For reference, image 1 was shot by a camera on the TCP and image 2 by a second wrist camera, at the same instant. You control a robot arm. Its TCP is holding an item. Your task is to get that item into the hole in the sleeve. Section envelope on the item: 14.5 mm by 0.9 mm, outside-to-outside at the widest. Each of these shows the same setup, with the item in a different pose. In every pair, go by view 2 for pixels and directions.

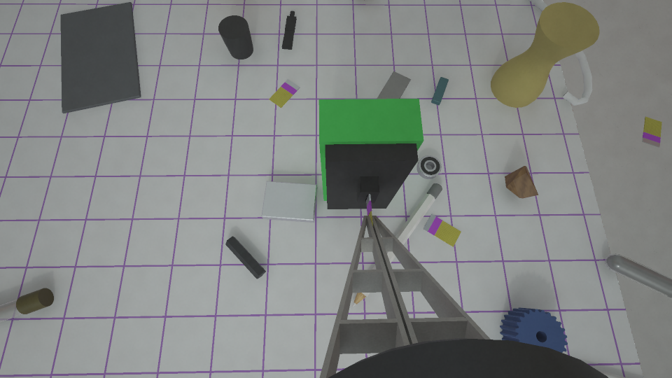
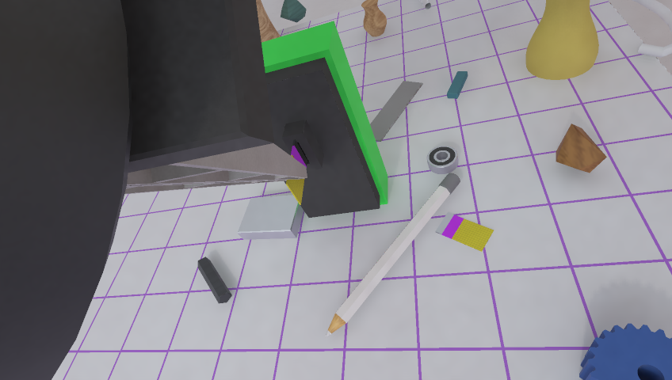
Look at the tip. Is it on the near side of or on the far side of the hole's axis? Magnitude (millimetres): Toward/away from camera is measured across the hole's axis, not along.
near side, 2 mm
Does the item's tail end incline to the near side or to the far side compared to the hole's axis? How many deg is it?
near side, 1°
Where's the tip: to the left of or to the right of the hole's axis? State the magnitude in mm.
left, 1 mm
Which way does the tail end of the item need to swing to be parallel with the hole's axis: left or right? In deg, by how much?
left, 2°
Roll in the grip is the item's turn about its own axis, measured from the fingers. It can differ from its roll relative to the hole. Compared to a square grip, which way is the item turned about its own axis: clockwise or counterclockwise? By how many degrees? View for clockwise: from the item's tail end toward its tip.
0°
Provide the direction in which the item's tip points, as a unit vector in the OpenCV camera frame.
[0.05, -0.77, 0.64]
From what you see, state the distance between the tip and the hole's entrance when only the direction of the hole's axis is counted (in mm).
0 mm

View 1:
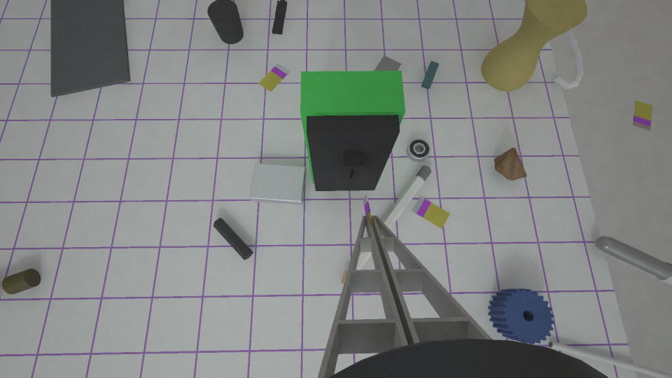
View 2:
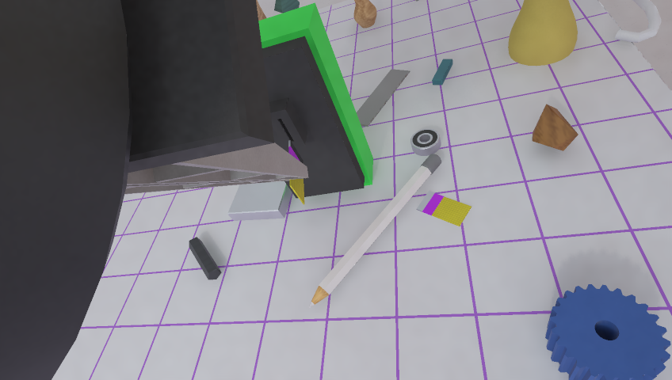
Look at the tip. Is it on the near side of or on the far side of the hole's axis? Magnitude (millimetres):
near side, 3 mm
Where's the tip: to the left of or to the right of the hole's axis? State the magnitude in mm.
right, 7 mm
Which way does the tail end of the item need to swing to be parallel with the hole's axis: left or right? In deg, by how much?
left, 10°
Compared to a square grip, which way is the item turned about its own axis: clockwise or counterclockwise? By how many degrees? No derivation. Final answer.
0°
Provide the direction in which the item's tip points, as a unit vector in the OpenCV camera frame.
[-0.10, -0.77, 0.63]
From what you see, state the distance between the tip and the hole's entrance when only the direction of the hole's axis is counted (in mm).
14 mm

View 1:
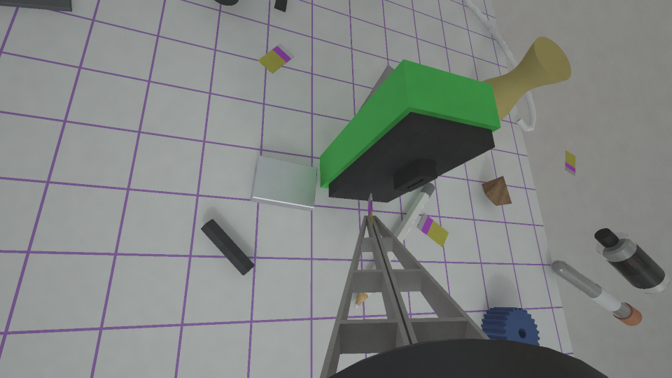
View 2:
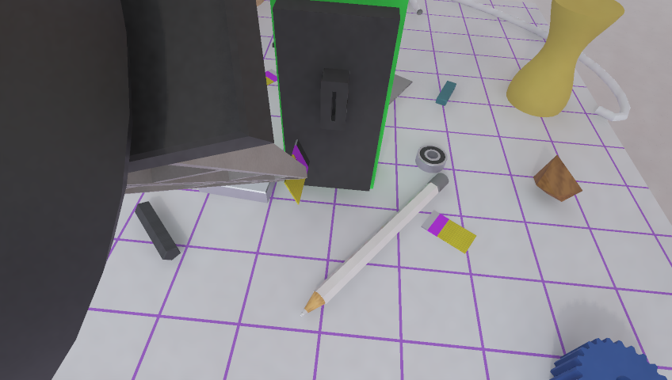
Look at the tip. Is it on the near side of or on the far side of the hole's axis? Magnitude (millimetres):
far side, 28 mm
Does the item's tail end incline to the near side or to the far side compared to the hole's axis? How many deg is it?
near side, 1°
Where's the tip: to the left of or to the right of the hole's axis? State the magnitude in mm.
left, 10 mm
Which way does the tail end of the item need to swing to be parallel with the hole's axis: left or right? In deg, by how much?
right, 2°
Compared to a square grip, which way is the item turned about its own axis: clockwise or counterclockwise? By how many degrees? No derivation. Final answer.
0°
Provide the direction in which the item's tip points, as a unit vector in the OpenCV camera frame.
[0.12, -0.75, 0.65]
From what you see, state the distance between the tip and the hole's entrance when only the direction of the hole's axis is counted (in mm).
1 mm
